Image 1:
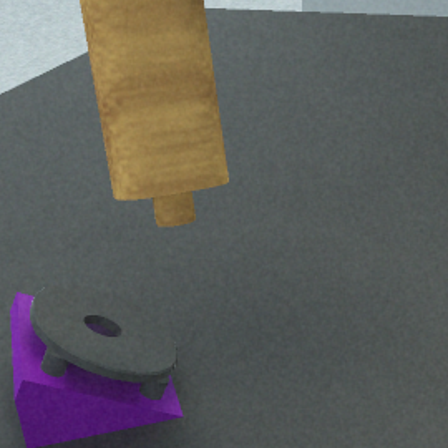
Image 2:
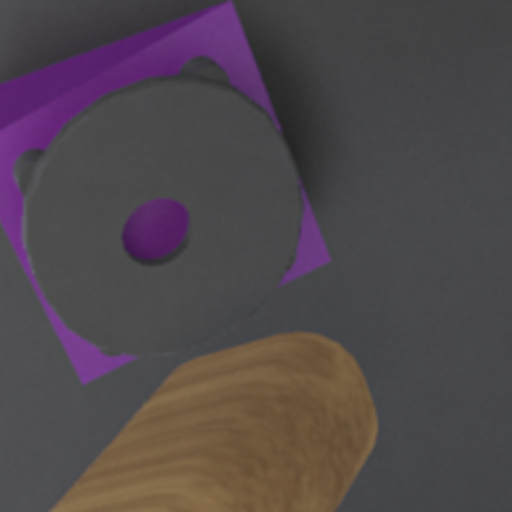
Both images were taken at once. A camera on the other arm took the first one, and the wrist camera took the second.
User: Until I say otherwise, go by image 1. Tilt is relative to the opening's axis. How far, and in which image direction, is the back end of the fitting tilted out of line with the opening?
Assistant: 31° to the left

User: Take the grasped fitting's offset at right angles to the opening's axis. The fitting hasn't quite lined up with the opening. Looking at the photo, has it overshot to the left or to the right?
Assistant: It has overshot to the right.

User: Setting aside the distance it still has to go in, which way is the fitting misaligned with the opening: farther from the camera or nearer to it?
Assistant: Nearer

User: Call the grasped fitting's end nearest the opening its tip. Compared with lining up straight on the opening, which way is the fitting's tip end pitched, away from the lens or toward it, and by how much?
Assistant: Toward the lens, 9°

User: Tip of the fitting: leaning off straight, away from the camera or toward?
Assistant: Toward
